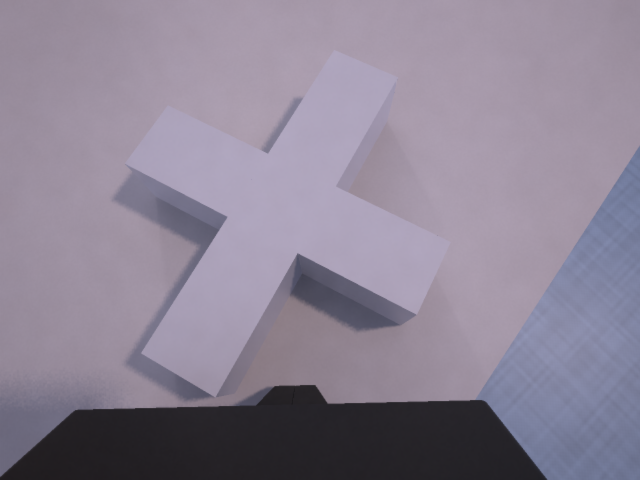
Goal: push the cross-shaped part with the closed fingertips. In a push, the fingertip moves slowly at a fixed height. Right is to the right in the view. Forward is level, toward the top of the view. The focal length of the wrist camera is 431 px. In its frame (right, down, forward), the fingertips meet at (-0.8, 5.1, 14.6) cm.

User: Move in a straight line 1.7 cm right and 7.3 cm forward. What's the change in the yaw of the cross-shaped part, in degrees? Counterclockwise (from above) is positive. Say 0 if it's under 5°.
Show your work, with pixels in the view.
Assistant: The push goes from (295, 391) to (341, 193).
In the view, it goes mostly up.
The center of mass is at (285, 216). Projected to the push's height, it's at (288, 225).
The push's line passes right of the center of mass.
Pushing up, right of the center of mass, turns it counterclockwise.
Answer: 28

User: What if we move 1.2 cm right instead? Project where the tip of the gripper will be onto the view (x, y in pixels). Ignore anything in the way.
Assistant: (329, 391)

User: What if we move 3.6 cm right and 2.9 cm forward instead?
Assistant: (396, 306)
